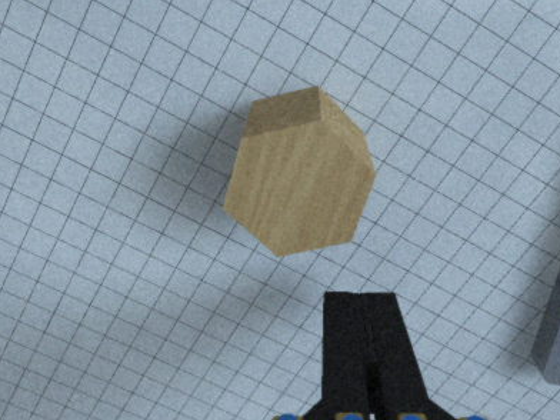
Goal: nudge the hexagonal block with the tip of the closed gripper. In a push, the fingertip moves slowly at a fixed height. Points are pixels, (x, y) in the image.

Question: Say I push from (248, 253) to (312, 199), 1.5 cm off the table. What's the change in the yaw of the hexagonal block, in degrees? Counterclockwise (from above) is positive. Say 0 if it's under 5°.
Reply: 39
